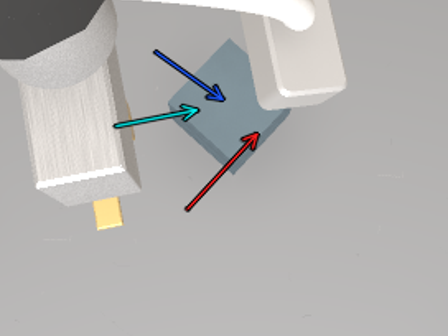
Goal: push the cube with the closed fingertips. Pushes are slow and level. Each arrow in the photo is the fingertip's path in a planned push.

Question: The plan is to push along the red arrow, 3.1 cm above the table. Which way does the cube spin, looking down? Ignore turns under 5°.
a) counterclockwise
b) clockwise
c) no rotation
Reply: a
